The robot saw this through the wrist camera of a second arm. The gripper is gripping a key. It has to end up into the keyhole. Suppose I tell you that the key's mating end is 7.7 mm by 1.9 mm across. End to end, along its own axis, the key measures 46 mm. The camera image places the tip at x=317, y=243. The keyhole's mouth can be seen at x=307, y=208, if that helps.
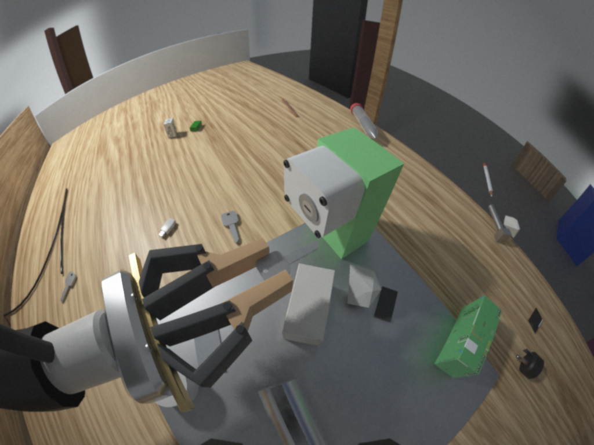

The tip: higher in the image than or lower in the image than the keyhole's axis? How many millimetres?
25.5 mm lower

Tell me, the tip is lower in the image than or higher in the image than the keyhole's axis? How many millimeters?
25.5 mm lower

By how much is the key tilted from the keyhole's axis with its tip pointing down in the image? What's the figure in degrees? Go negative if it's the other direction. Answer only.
2
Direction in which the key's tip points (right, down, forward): [0.83, -0.40, 0.39]

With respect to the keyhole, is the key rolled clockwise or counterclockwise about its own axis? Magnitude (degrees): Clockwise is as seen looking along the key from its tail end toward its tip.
Hard to tell from this view: probably between 36° clockwise and 7° counterclockwise. A closer look or another angle would help.

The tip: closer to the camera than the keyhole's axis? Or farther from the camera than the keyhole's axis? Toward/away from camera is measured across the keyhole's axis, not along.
Closer

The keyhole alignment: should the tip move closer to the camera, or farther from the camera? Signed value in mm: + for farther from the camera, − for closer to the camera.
7.5
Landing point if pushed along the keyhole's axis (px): x=327, y=236
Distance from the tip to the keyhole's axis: 26.6 mm
